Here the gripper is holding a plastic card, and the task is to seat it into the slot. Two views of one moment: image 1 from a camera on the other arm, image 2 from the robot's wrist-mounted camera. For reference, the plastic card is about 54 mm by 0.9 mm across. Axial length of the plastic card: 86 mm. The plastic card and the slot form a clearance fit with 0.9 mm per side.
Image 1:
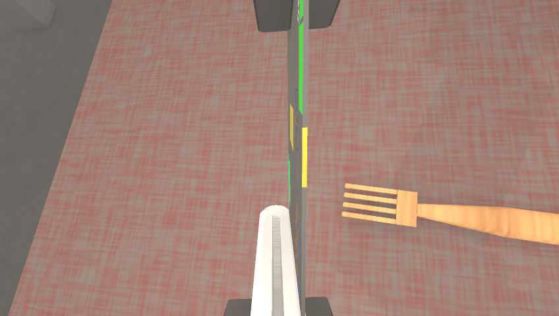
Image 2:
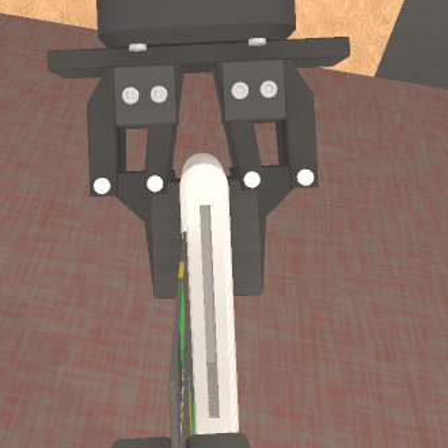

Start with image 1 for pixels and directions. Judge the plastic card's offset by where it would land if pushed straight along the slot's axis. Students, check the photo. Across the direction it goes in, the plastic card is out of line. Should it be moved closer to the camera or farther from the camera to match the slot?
Closer

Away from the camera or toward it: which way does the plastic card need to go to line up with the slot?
toward

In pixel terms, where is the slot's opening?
(276,259)

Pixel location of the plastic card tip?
(294,247)

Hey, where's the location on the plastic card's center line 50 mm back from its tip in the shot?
(294,79)

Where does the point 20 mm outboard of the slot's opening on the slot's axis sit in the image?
(275,196)

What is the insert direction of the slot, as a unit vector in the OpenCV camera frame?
[0.01, 0.96, 0.29]

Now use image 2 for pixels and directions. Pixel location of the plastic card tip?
(189,334)

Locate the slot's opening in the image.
(209,312)

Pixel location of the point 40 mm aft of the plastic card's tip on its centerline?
(187,412)

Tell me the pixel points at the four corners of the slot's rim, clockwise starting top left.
(199,205), (210,204), (219,418), (209,418)

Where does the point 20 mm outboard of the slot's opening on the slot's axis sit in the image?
(211,342)

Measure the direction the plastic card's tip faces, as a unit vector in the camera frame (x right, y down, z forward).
[0.02, -0.03, 1.00]

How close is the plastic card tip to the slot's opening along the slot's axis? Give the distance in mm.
0.2 mm

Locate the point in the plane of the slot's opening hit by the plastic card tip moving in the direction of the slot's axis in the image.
(189,334)

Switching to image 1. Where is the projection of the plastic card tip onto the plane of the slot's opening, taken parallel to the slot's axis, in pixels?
(294,248)
